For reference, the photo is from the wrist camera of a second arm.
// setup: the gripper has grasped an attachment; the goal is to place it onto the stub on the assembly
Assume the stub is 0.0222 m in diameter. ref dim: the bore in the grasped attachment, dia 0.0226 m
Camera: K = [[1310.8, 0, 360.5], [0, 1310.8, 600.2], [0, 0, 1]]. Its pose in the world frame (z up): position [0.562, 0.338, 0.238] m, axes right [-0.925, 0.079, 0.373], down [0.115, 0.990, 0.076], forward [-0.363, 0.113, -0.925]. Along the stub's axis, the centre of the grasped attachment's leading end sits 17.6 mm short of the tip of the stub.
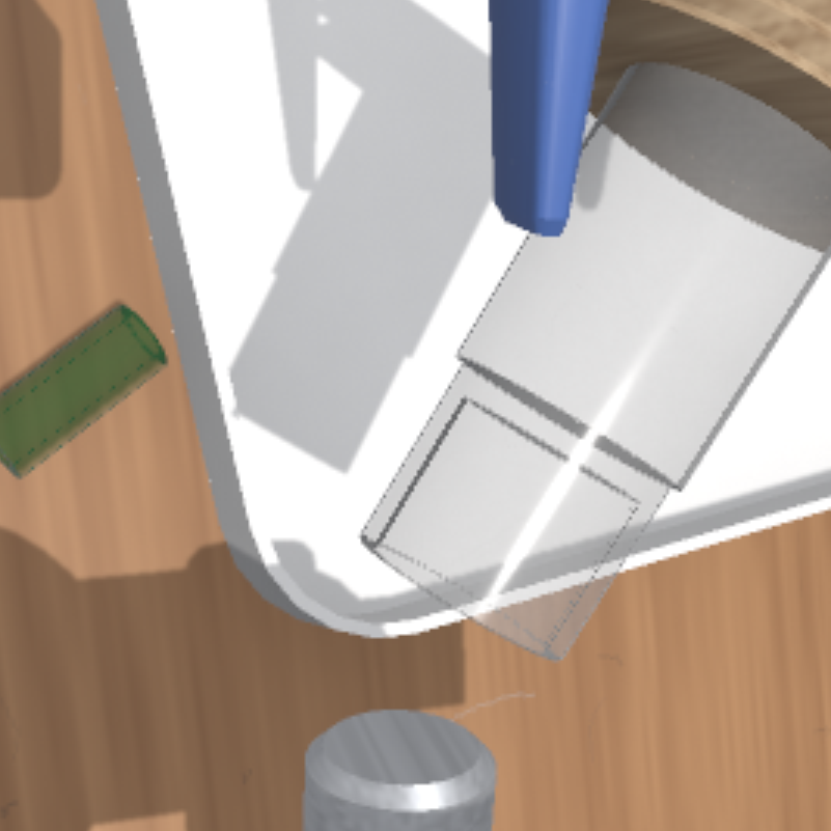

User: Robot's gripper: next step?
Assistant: Tilt the attachment's tail end 28.2° left and 14.6° closer to the camera, pivoting on its leading end. Shift the attachment 5.6 mm left and 2.5 mm closer to the camera. Then guide it straight on.
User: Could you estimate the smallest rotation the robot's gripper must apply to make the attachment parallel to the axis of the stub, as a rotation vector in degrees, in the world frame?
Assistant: [1, 9, 30]
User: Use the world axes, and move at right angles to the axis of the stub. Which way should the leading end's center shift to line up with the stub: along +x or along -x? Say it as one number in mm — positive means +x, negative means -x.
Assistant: 6.1
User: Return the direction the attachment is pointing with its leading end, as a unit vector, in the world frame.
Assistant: [0.52, 0.81, -0.26]
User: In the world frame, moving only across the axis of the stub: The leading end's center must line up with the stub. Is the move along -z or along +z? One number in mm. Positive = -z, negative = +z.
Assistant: 0.3
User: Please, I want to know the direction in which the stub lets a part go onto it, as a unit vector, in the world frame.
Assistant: [0.00, 0.96, -0.29]
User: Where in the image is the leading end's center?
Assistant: x=459, y=598
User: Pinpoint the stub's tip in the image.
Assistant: x=401, y=745
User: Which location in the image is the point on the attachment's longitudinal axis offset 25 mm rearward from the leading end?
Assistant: x=579, y=404
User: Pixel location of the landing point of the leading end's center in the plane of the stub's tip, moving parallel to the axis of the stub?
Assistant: x=450, y=738
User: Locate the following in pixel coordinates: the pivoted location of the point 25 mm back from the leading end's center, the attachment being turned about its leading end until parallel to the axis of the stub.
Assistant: x=473, y=376
